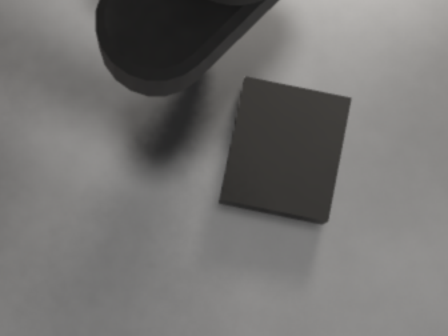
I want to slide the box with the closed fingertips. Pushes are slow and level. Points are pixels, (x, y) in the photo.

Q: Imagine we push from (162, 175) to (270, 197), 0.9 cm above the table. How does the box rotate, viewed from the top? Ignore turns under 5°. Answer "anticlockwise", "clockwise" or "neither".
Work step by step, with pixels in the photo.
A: In the photo, it goes mostly right.
The center of mass is at (284, 151).
The push's line passes below the center of mass.
Pushing right, below the center of mass, turns it counterclockwise.
Answer: anticlockwise
